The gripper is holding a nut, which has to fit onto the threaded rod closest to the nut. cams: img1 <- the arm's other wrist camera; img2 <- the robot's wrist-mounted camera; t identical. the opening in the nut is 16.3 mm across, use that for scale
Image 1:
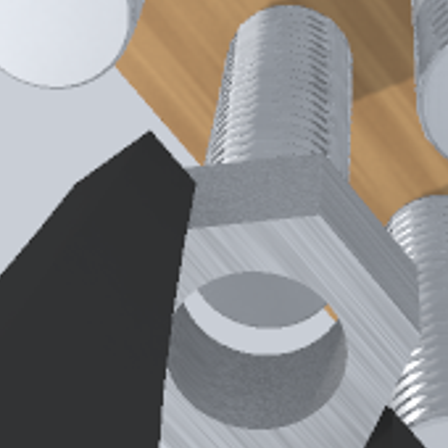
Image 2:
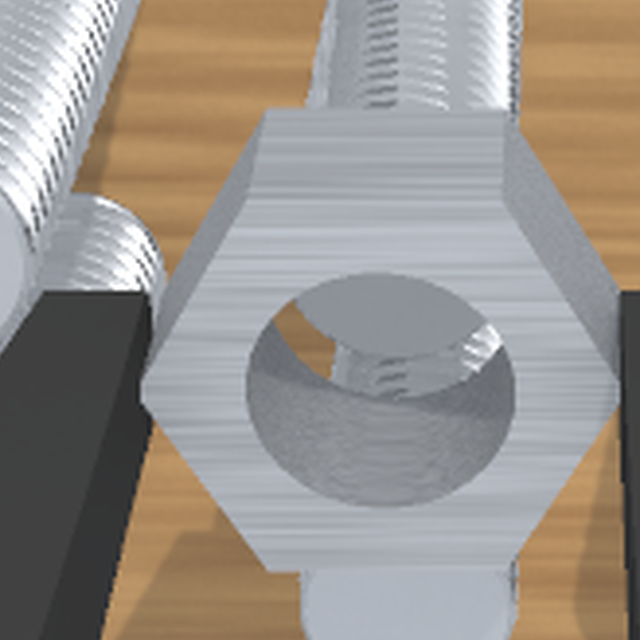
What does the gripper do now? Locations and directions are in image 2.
It's lined up and straight, so push it straight on.
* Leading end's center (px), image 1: [264, 281]
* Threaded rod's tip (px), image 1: [266, 262]
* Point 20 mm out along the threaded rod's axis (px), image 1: [254, 367]
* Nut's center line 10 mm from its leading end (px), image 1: [258, 332]
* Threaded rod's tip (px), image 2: [396, 260]
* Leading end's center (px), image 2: [392, 288]
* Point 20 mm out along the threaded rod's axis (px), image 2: [378, 413]
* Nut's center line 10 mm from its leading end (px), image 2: [383, 364]
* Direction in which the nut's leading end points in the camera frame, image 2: [0.00, -0.48, 0.88]
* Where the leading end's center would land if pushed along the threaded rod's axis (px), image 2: [395, 260]
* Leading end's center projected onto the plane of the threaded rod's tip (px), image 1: [266, 262]
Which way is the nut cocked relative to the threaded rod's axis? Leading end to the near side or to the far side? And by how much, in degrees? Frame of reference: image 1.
0 deg
